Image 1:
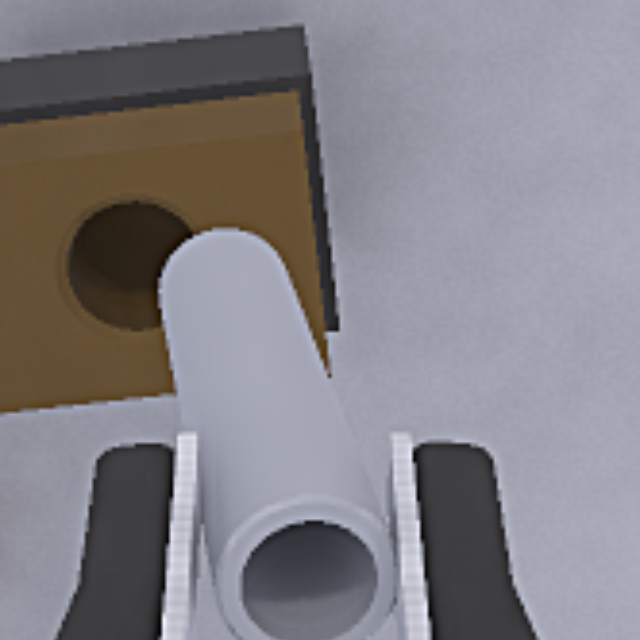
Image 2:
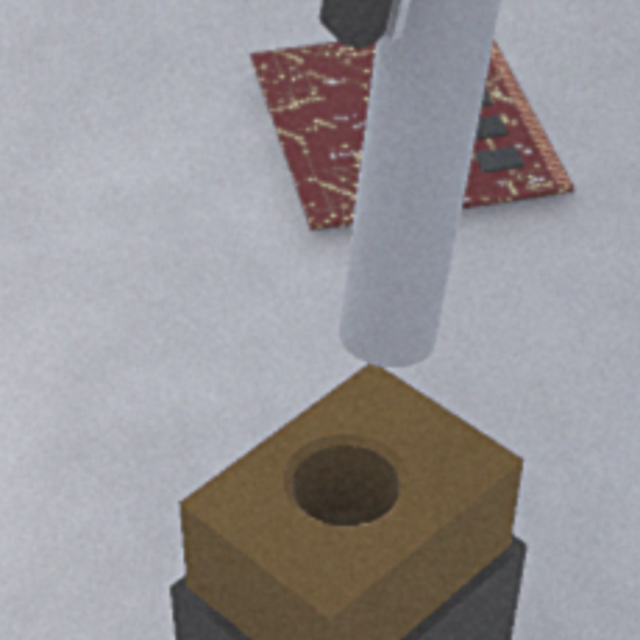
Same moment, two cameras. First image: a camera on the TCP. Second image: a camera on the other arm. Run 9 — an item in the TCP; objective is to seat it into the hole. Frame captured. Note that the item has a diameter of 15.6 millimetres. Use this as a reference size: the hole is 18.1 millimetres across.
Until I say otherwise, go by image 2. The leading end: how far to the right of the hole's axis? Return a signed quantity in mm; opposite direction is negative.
+5.7
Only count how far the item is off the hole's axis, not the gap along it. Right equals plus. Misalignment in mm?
5.7 mm
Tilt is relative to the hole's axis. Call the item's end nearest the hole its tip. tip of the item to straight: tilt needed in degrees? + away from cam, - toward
+4.0°
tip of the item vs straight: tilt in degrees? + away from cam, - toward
-4.0°
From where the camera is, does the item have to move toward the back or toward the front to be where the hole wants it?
front
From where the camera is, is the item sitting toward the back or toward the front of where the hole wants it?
back
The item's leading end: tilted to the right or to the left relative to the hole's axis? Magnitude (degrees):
4.8° left
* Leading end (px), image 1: (224, 291)
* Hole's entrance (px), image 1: (134, 270)
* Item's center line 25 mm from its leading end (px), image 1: (247, 369)
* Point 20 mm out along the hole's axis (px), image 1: (125, 323)
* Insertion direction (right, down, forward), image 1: [-0.01, -0.32, 0.95]
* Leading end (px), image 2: (387, 335)
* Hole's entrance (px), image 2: (346, 479)
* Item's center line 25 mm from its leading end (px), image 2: (408, 205)
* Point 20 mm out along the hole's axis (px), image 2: (348, 394)
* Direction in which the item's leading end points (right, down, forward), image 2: [-0.06, 0.70, 0.71]
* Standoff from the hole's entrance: 21.9 mm
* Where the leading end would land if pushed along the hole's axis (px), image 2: (382, 430)
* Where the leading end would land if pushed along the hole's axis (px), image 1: (226, 235)
